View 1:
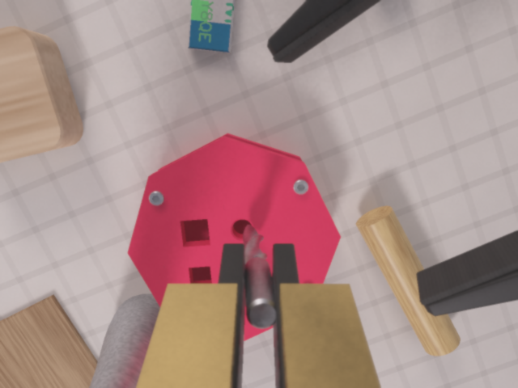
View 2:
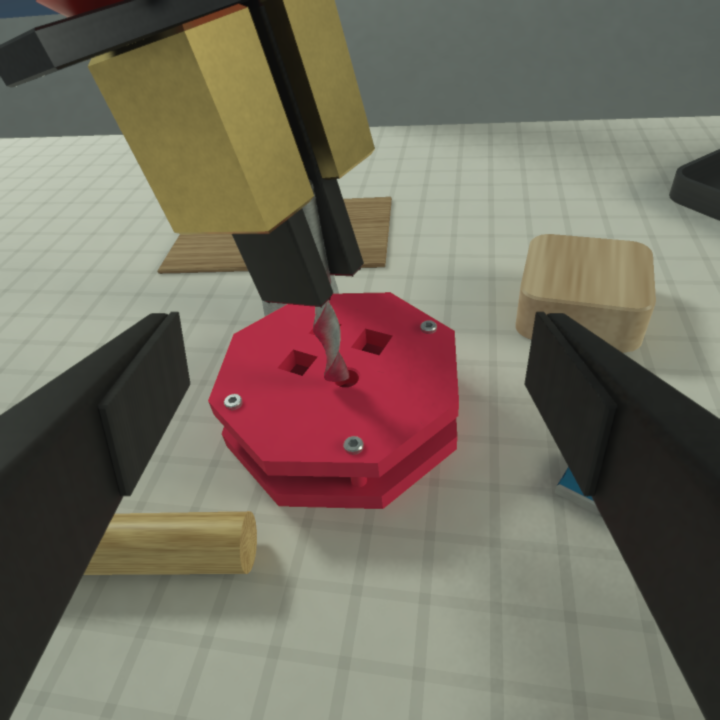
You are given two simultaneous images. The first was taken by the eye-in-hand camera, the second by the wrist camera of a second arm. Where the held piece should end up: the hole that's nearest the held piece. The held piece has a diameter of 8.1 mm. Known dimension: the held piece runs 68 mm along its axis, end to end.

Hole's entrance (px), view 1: (242, 229)
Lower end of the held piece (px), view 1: (252, 233)
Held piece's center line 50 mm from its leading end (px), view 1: (259, 284)
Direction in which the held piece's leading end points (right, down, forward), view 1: [-0.05, -0.21, 0.98]
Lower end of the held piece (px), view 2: (336, 377)
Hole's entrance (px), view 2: (346, 377)
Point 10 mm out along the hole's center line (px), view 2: (342, 355)
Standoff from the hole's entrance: 0.3 cm
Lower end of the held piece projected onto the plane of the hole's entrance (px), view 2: (338, 384)
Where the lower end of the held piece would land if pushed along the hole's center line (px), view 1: (252, 230)

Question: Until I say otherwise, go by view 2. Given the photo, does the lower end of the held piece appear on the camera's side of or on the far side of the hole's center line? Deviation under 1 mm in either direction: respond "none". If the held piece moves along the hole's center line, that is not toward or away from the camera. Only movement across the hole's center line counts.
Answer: Camera's side

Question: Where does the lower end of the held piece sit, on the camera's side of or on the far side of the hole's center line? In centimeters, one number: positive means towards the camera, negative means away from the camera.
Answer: 0.3

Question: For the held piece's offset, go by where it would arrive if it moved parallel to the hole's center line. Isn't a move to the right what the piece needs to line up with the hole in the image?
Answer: Yes

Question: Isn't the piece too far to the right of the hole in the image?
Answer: No

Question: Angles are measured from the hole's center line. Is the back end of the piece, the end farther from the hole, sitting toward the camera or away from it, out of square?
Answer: Toward the camera

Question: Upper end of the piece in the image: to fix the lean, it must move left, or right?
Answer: right
